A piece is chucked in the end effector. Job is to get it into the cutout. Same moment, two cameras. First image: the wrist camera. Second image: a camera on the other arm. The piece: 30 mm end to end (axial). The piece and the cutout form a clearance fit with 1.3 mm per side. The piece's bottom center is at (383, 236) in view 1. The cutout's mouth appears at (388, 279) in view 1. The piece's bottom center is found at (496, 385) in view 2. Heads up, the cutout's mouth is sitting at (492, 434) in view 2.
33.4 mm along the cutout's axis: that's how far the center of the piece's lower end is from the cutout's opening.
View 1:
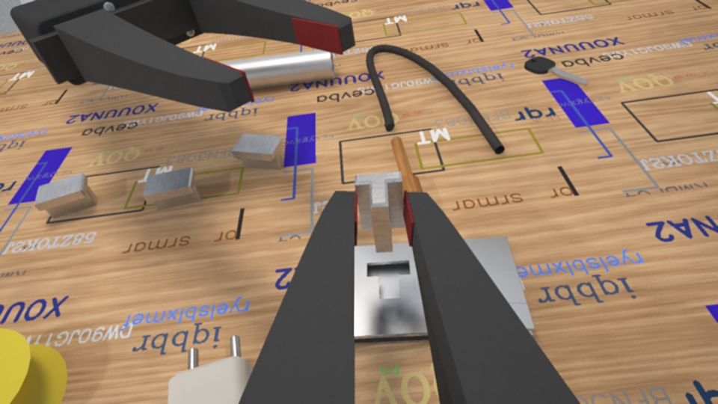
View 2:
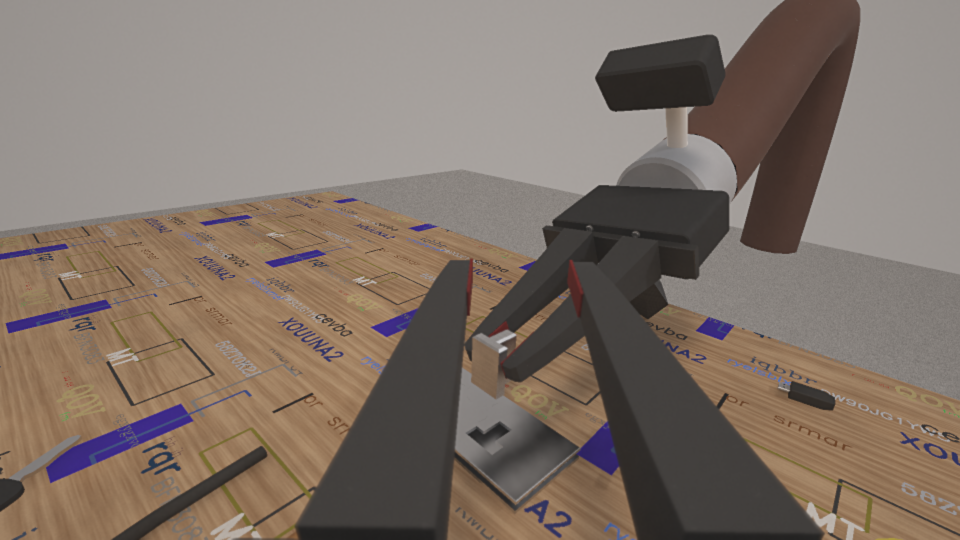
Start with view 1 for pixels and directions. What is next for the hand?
It's lined up and straight, so push it straight in.
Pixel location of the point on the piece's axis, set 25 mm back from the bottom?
(379, 196)
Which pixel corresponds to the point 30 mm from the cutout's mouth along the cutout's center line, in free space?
(384, 240)
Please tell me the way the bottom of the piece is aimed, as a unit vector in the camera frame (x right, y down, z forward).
[0.12, 0.70, 0.70]
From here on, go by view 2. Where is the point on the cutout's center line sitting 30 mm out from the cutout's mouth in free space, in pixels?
(495, 390)
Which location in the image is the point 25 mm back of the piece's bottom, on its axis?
(498, 344)
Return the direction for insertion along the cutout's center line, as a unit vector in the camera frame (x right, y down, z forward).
[-0.05, 0.92, 0.38]
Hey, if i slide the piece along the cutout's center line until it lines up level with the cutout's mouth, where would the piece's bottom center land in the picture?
(493, 433)
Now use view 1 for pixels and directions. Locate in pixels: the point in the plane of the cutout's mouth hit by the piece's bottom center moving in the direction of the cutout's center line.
(388, 280)
